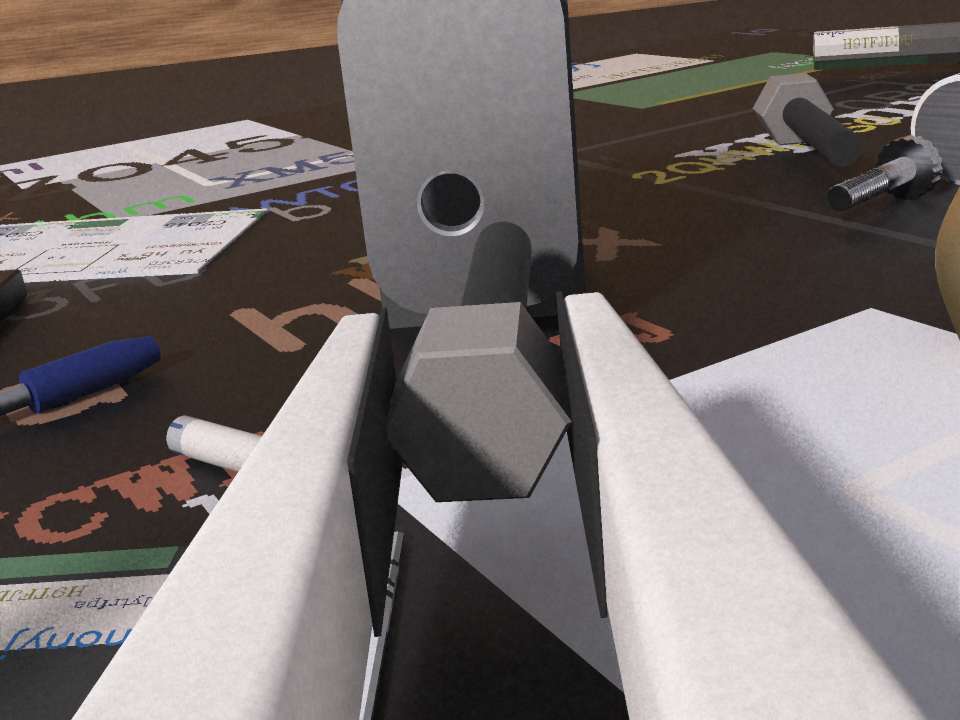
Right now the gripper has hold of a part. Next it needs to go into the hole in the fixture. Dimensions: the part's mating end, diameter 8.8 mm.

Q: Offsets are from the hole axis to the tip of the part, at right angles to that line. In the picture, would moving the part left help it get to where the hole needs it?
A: Yes
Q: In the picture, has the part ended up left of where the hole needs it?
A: No
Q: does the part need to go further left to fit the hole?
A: yes
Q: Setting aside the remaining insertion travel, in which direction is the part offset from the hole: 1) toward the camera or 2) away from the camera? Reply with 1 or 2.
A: 2
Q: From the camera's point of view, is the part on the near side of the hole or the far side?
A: The far side.
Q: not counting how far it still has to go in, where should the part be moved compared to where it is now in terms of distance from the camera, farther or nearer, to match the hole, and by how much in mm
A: nearer, 4 mm
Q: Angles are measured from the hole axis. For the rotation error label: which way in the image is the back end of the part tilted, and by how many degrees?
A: Left, 2.5°
